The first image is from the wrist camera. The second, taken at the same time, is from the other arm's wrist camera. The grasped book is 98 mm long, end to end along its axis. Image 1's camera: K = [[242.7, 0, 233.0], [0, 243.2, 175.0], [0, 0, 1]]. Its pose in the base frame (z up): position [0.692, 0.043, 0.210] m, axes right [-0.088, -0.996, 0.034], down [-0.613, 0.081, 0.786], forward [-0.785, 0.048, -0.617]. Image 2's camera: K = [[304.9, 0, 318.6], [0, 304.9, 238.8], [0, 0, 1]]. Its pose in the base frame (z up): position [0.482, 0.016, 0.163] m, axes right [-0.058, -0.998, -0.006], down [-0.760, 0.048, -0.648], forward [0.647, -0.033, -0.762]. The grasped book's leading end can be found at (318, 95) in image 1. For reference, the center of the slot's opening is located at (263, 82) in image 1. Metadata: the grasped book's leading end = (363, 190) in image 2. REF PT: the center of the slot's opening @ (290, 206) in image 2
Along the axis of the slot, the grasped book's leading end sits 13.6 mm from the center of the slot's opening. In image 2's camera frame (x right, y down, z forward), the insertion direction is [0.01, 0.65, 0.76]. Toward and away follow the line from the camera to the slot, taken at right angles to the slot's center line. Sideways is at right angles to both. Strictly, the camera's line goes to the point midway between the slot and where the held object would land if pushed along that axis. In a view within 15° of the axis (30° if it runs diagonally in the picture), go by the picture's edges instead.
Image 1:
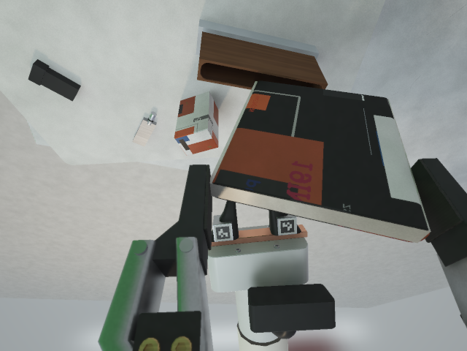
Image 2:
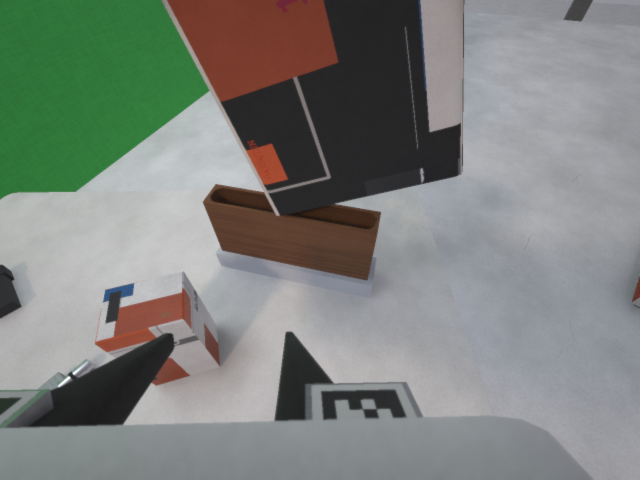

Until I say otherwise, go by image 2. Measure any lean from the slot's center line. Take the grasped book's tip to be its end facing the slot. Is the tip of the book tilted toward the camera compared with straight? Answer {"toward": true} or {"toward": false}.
{"toward": true}

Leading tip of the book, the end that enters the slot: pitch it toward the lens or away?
Away

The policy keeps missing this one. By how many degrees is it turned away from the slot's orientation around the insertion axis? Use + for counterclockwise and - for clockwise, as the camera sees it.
13°

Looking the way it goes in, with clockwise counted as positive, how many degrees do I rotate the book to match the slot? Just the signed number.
+13

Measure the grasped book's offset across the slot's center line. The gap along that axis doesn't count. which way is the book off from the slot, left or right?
right

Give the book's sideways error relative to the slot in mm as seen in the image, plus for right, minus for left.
+35.6 mm

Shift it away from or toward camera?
Away

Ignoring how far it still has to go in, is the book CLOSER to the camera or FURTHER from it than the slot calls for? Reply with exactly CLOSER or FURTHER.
CLOSER

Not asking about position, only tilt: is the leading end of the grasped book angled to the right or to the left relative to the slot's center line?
right

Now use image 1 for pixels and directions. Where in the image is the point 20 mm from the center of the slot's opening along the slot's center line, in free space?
(267, 99)

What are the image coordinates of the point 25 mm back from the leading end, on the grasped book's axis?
(316, 115)

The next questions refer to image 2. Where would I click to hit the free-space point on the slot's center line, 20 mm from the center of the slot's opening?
(286, 175)

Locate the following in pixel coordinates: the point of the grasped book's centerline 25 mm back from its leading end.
(350, 143)

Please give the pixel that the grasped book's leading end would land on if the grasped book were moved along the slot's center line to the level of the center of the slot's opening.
(360, 211)

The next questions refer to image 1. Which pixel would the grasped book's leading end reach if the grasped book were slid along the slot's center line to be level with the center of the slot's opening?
(313, 84)

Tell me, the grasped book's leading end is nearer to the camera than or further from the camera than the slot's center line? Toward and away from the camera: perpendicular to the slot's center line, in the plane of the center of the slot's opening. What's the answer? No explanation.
further

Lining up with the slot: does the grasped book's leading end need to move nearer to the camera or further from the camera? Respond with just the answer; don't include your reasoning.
nearer
